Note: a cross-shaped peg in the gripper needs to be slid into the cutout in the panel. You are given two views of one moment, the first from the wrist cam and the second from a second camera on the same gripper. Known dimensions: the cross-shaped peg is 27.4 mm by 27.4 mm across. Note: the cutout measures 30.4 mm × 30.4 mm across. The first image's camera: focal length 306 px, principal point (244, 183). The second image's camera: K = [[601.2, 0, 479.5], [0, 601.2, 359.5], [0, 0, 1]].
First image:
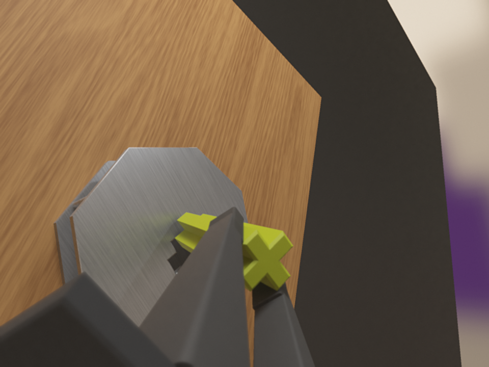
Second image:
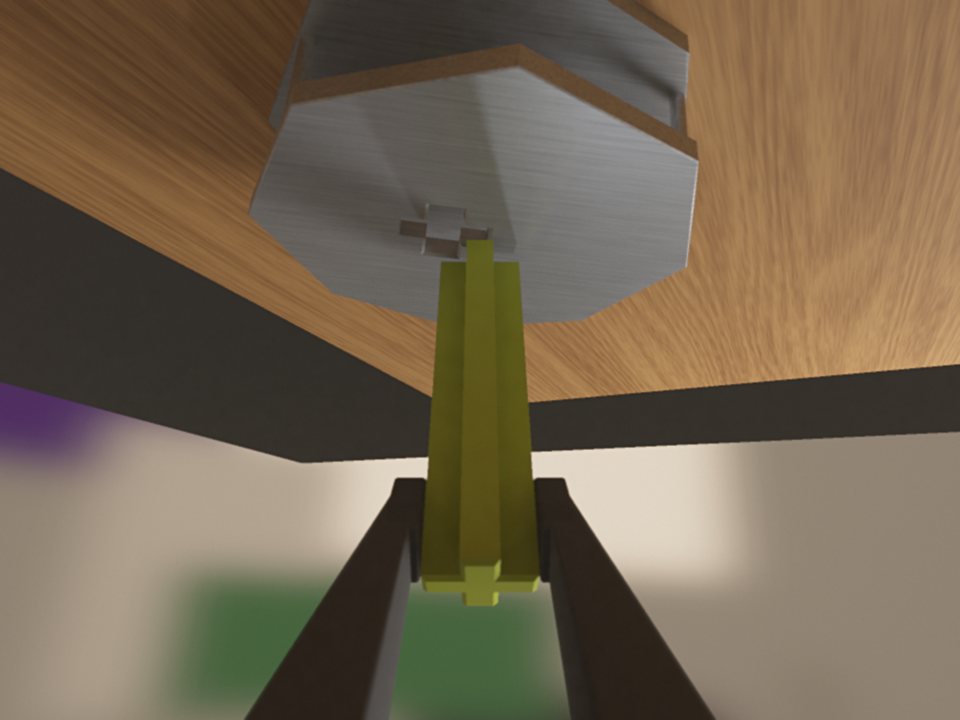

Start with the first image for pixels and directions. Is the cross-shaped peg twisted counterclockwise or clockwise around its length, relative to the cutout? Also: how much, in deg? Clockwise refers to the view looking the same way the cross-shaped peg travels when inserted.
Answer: 8° counterclockwise
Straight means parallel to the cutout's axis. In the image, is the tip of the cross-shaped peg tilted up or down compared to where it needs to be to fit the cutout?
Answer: up
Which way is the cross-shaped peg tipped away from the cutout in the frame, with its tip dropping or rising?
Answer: rising
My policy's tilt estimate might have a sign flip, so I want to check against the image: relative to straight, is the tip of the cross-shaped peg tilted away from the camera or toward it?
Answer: The tip is tilted away from the camera.
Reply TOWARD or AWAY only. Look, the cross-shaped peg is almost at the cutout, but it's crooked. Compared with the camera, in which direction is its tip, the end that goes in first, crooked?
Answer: AWAY
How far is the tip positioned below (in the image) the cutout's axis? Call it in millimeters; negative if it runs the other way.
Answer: -18
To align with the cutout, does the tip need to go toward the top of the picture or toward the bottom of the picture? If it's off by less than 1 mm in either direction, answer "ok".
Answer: down
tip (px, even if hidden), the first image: (192, 229)
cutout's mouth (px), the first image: (187, 254)
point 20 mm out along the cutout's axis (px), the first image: (203, 253)
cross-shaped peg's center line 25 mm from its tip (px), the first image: (202, 234)
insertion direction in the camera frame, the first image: [-0.69, 0.19, 0.70]
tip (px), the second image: (480, 268)
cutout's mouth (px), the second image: (443, 233)
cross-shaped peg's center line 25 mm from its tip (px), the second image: (480, 318)
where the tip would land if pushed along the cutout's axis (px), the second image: (480, 253)
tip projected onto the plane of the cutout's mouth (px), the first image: (187, 230)
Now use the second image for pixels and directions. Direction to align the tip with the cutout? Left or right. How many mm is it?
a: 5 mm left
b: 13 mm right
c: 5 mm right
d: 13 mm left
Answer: d
